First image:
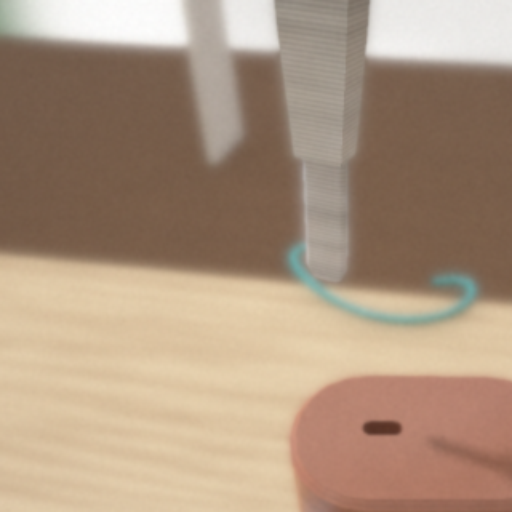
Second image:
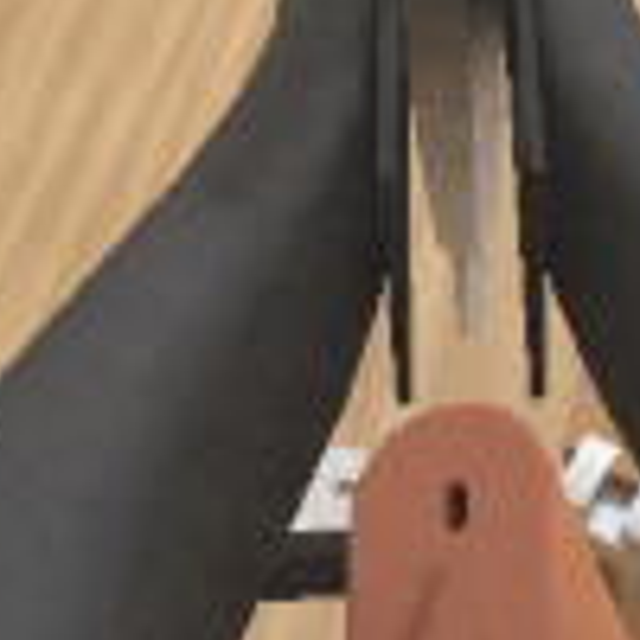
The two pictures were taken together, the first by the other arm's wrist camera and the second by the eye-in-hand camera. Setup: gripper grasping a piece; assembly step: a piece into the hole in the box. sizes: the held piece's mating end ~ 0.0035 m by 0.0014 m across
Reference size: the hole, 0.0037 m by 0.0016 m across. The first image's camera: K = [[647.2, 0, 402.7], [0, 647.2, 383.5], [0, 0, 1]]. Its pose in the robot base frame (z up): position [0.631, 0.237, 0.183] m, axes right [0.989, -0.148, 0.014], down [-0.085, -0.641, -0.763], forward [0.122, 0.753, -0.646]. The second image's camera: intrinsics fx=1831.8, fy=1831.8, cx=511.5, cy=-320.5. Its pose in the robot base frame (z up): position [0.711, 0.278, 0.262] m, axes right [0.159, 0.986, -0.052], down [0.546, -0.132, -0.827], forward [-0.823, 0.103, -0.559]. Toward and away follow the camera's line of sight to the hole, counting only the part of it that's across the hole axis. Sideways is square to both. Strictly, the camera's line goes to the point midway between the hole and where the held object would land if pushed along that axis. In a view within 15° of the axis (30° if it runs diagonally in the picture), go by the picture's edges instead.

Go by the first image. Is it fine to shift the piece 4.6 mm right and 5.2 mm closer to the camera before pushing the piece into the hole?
Not yet. Swing the piece's rear end 13° closer to the camera, pivoting on its tip. Twist it 23° counterclockwise, as seen from its rear end. Then make that move, and guide it straight in.
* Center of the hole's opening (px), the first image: [382, 428]
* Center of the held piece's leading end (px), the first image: [327, 278]
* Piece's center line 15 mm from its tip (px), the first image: [324, 77]
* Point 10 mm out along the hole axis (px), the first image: [385, 357]
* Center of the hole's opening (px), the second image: [455, 506]
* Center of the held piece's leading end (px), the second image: [473, 321]
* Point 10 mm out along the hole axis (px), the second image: [416, 428]
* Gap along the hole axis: 13.7 mm
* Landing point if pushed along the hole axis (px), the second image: [522, 431]
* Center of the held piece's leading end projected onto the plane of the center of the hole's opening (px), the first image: [332, 384]
